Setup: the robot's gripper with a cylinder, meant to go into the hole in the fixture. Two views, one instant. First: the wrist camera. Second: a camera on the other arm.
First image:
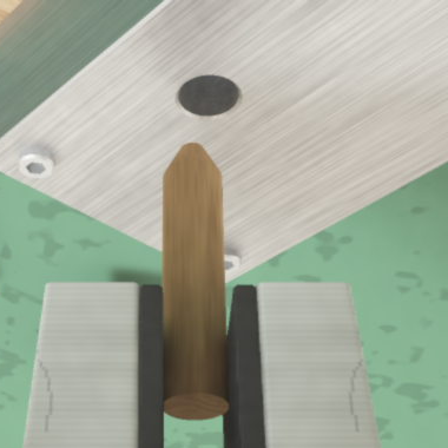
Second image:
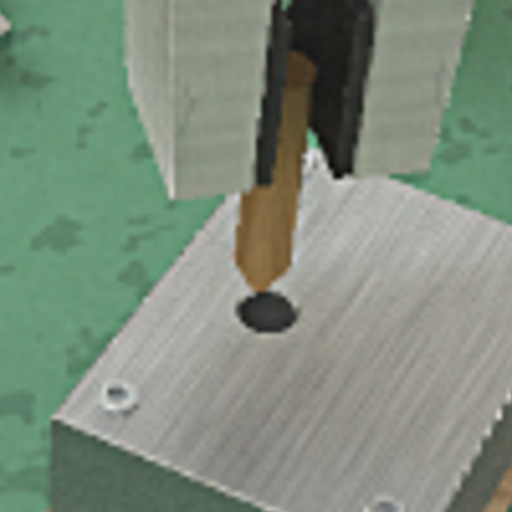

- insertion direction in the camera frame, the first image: [0.00, -0.87, 0.49]
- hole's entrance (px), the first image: [208, 98]
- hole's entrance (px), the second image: [267, 310]
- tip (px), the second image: [259, 283]

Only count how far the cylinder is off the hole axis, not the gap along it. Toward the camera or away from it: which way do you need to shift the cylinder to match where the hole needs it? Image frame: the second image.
Away

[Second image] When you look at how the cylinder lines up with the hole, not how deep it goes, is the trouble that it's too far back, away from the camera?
No
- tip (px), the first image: [192, 149]
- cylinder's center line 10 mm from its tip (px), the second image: [266, 221]

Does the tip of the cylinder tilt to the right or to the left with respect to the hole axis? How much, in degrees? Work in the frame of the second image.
0 deg
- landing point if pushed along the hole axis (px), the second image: [254, 321]

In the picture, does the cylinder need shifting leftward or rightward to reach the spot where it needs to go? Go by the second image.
It needs shifting rightward.
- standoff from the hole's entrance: 6.4 mm

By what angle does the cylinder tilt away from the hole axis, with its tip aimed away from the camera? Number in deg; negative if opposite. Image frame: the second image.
+1
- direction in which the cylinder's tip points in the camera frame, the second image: [-0.10, 0.67, 0.74]
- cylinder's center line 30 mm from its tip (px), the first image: [195, 386]
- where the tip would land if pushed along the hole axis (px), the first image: [191, 107]

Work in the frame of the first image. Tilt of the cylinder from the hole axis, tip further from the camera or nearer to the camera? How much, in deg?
nearer, 1 deg
